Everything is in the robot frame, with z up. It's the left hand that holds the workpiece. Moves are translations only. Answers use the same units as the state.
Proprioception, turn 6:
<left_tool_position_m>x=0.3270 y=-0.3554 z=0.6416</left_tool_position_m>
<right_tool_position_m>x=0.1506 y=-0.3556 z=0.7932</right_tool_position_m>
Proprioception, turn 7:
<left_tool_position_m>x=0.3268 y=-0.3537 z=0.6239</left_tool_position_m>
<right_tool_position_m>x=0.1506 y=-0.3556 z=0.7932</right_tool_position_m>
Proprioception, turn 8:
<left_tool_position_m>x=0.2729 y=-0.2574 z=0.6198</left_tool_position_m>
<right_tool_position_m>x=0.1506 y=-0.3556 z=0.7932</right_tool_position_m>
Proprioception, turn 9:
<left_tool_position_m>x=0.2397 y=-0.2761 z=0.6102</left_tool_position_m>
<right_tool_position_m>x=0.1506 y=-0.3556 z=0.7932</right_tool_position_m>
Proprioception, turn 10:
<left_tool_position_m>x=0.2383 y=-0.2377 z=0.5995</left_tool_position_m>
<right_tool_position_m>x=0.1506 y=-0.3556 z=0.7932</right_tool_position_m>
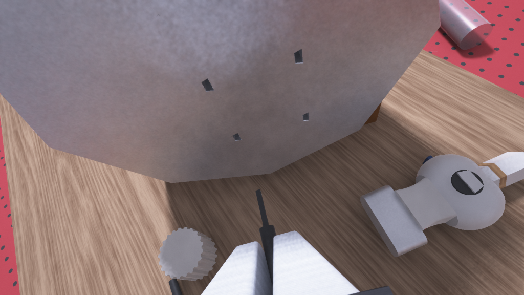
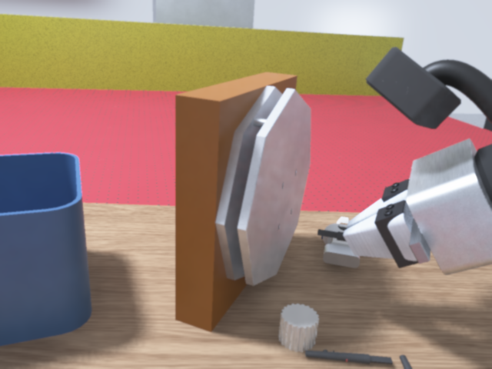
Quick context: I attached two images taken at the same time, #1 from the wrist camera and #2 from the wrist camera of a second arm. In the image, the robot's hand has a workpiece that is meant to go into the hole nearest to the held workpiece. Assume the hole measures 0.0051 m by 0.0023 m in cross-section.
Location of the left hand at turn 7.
x=0.3268 y=-0.3537 z=0.6239
